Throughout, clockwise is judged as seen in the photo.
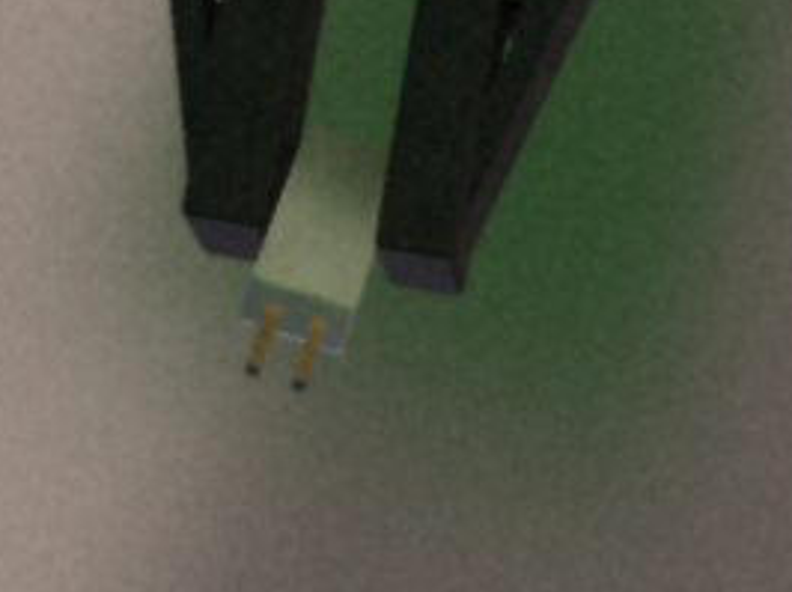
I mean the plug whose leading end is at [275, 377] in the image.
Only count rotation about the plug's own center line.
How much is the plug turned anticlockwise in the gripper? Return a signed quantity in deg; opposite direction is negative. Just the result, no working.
-12
